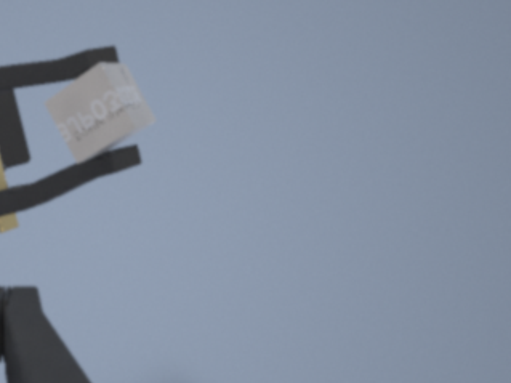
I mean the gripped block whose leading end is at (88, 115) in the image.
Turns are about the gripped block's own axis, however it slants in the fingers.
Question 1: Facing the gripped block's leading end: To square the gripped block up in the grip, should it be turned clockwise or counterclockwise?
clockwise
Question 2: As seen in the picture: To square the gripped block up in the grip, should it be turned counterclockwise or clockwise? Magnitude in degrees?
16° clockwise
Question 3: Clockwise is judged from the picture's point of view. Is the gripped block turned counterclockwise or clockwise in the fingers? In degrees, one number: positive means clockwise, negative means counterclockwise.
-16
